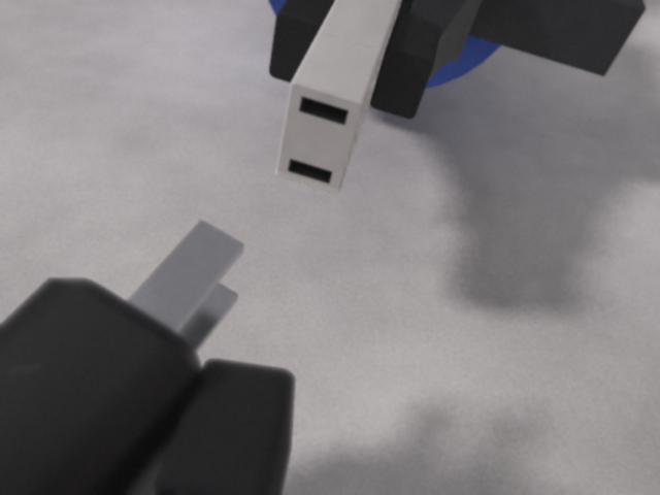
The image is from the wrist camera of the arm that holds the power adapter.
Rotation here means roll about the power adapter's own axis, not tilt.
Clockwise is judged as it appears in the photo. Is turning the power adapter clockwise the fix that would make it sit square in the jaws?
no
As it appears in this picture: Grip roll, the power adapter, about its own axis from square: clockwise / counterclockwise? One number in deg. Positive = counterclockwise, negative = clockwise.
-10
